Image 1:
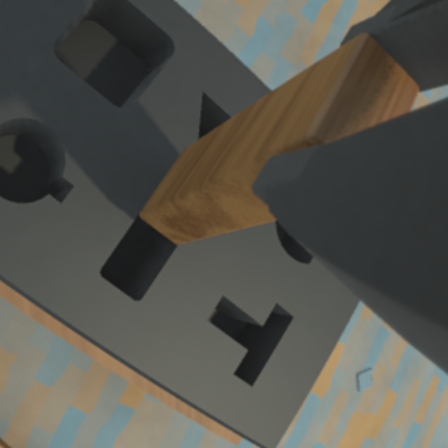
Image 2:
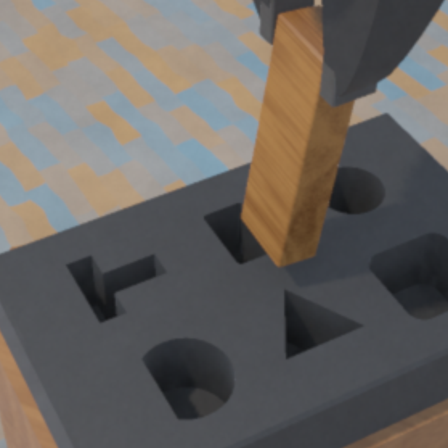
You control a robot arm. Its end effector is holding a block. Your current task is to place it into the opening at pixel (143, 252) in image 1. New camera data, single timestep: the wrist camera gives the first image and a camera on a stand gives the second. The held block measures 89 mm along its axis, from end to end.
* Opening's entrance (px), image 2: [240, 232]
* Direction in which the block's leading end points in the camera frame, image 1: [-0.36, 0.09, 0.93]
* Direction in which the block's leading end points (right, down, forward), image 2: [-0.07, 0.72, 0.69]
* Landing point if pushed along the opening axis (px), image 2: [275, 261]
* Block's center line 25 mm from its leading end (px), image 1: [214, 180]
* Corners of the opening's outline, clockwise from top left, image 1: [147, 201], [185, 233], [138, 303], [97, 273]

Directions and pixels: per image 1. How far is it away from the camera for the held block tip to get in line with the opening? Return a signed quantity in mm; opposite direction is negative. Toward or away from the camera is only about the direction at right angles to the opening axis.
-9.1
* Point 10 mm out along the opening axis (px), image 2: [240, 213]

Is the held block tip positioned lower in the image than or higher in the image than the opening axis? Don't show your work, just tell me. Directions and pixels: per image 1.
Higher
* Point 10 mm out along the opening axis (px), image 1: [154, 253]

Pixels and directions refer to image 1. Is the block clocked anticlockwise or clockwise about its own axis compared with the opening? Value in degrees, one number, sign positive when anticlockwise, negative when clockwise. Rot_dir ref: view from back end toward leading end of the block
0
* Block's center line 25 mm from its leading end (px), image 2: [288, 186]
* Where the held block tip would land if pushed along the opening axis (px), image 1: [165, 199]
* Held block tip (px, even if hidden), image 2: [277, 237]
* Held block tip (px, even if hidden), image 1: [180, 196]

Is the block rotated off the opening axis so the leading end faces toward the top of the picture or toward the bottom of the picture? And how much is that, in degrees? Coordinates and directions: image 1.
6° down

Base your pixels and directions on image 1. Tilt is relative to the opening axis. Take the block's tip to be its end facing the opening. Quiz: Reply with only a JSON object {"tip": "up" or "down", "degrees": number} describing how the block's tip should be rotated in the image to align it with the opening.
{"tip": "up", "degrees": 6}

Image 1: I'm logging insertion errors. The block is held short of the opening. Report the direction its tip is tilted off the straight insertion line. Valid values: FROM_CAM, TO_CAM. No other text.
FROM_CAM

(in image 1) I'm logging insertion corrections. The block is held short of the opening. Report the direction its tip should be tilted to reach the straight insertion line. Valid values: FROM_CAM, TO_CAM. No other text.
TO_CAM
